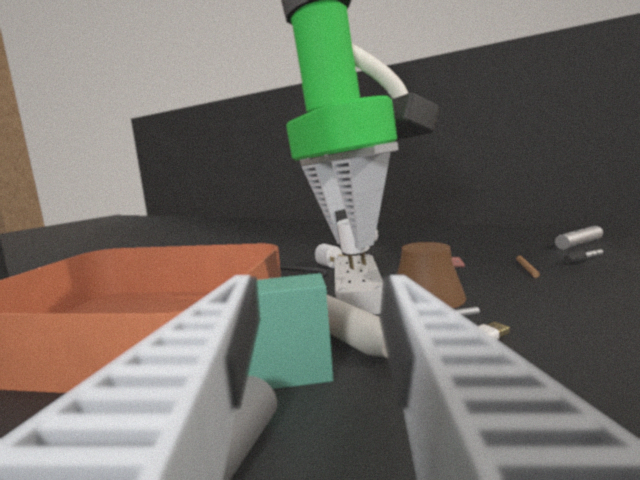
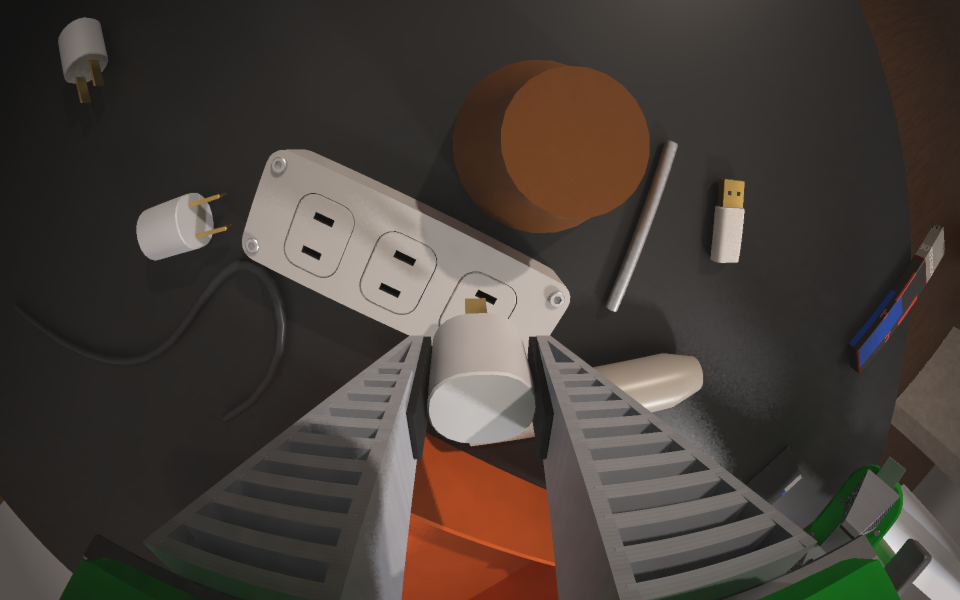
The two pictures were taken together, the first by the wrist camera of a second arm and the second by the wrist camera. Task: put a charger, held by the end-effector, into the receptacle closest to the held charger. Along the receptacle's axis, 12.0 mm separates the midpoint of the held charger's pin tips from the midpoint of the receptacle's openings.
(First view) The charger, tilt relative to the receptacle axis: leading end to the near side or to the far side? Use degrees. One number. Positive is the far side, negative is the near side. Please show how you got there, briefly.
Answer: If it were straight, the charger would be seen about 74° from end-on
It's seen about 70° from end-on
Its back end leans 74 - 70 = 4° to the near side, so its leading end points to the far side
=> 4
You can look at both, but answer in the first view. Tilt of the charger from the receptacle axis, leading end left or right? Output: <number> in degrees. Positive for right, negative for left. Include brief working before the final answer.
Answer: Leading end at (358,267)
20 mm back along its center line: (354,245)
If it were straight, that would be at (356,245)
The difference has a component of 2.2 px left
At about 1.14 px/mm, that's 2.2 / 1.14 = 1.9 mm
Its back end leans asin(1.9 / 20) = 5° that way, so its leading end points right
=> 5
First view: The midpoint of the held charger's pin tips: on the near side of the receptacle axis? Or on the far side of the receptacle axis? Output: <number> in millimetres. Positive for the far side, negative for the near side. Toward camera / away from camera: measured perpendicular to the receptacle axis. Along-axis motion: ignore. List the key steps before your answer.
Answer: The first view: leading end at (358,267), receptacle at (356,281)
The second view: leading end at (475,317), receptacle at (477,312)
Let g be the gap along the axis, d the offset away from the first view's camera, and s the offset to the right in the first view
s ≈ 2.2 mm
In the first view it looks 12.3 mm out along the axis: 0.95 g + 0.31 d = 12.3
In the second view it looks -0.9 mm across the axis (right is positive): -0.81 d + 0.58 s = -0.9
Solving: g = 12.1 mm, d = 2.7 mm
=> 2.7
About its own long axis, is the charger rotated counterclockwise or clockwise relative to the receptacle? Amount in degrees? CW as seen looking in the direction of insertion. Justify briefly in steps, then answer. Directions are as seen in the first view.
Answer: Across its leading end, its midline runs from (351,269) to (364,264)
Matched to the receptacle, that would run from (350,268) to (366,265)
So it's rolled about 28° counterclockwise
=> 28° counterclockwise
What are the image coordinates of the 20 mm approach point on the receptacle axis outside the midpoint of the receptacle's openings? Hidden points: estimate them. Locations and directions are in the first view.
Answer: (355,259)
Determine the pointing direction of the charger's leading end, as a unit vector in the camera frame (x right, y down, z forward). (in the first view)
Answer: [0.17, 0.95, 0.26]
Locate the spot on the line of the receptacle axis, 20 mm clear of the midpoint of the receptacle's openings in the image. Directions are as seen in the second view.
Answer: (480,338)
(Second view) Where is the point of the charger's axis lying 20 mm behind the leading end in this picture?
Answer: (477,354)
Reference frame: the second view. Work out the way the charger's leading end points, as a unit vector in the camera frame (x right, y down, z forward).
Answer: [-0.05, -0.46, 0.89]
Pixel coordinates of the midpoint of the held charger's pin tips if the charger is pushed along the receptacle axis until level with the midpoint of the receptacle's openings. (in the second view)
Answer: (473,303)
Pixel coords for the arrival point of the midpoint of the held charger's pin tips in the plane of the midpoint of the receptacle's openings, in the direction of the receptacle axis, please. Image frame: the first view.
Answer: (358,280)
